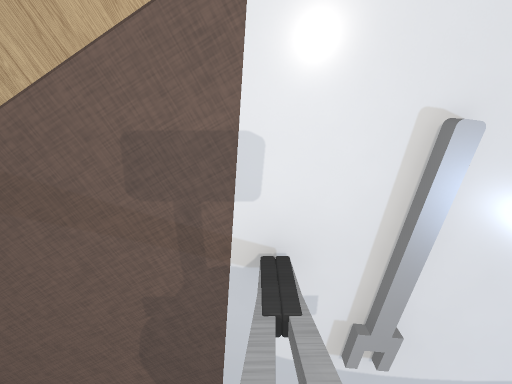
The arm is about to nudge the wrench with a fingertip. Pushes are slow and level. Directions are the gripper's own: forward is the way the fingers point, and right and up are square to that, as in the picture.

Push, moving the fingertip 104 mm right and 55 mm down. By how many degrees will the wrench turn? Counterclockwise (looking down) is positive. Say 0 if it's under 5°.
28
